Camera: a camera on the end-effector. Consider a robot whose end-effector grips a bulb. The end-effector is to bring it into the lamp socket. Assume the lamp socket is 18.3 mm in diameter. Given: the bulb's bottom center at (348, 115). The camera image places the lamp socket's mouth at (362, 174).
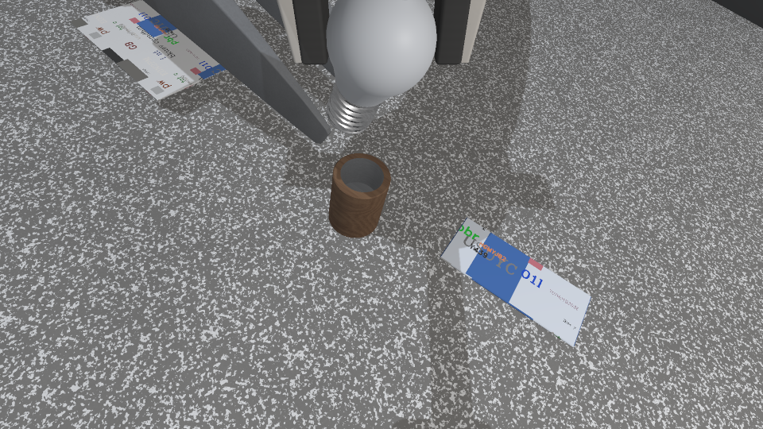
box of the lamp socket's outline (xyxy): [340, 158, 383, 192]
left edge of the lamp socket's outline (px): (340, 170)
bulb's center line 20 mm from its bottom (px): (364, 78)
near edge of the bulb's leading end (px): (344, 132)
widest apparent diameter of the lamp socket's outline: 44 px
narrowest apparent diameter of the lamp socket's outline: 34 px
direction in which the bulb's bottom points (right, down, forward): [-0.33, 0.36, 0.87]
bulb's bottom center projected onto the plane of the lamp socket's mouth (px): (341, 164)
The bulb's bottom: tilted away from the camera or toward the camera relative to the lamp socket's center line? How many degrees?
10 deg away
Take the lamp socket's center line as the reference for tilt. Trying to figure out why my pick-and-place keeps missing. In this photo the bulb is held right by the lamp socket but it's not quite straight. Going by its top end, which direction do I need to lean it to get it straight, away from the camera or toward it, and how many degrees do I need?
Away from the camera, 10°
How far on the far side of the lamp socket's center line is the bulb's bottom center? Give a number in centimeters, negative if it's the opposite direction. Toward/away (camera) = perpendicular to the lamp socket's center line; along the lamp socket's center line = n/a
0.34
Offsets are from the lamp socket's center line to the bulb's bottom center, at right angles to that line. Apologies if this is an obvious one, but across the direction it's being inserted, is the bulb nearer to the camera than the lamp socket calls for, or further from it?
further
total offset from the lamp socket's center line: 0.97 cm
